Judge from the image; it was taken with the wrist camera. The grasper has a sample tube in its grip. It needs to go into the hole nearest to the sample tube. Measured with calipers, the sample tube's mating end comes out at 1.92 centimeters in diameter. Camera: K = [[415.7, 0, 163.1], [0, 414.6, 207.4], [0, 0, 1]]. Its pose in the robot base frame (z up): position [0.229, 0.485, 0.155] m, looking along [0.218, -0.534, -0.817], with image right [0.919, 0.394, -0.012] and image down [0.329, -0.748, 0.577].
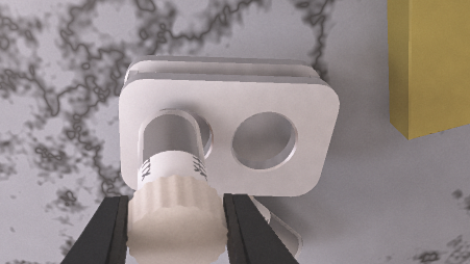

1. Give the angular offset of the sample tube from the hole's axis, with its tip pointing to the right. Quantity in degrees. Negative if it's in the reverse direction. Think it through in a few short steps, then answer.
Tip at x=169, y=134
30 mm back along its center line: x=174, y=198
If it were straight, that would be at x=169, y=184
The difference has a component of 4.7 px to the right
At about 3.88 px/mm, that's 4.7 / 3.88 = 1.2 mm
Its back end leans asin(1.2 / 30) = 2° that way, so its tip points to the left
Final answer: -2

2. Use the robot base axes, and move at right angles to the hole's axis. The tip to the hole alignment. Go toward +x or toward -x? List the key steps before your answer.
Move to the right ≈ 3.6 mm, along [0.90, 0.43, 0.00]
Move away from the viewer ≈ 6.5 mm, along [0.43, -0.90, 0.00]
x: 3.6 × 0.9 + 6.5 × 0.43 = 6.0 mm
Final answer: +x

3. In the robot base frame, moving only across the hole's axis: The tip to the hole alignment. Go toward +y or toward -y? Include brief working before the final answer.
Move to the right ≈ 3.6 mm, along [0.90, 0.43, 0.00]
Move away from the viewer ≈ 6.5 mm, along [0.43, -0.90, 0.00]
y: 3.6 × 0.43 + 6.5 × -0.9 = -4.3 mm
Final answer: -y

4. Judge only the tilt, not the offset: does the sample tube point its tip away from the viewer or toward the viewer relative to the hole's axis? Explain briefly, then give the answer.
Tip at x=169, y=134
30 mm back along its center line: x=174, y=198
If it were straight, that would be at x=169, y=184
The difference has a component of 14.2 px away from the viewer
At about 3.25 px/mm, that's 14.2 / 3.25 = 4.4 mm
Its back end leans asin(4.4 / 30) = 8° that way, so its tip points toward the viewer
Final answer: toward

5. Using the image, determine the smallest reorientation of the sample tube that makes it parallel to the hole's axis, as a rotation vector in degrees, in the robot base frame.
[-7, -6, 0]

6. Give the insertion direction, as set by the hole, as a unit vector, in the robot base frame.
[0.00, 0.00, -1.00]

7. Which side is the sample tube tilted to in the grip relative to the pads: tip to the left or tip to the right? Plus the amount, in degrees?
2 degrees left

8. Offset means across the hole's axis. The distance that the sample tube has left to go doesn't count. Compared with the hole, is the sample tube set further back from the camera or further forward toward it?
Further forward

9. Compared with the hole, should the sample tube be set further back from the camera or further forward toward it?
Further back

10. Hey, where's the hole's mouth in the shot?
x=180, y=140

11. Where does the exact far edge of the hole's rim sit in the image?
x=180, y=168

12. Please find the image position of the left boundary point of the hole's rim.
x=149, y=141

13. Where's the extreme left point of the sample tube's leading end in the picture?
x=141, y=135

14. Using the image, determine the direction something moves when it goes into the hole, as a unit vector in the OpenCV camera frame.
[0.01, -0.58, 0.82]

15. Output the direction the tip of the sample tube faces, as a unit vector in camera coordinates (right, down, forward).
[-0.03, -0.69, 0.72]

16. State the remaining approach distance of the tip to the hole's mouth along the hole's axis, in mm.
8.1 mm

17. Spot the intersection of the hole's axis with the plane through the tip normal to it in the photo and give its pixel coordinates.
x=180, y=152

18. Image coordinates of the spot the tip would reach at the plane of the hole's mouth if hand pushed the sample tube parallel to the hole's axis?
x=169, y=123
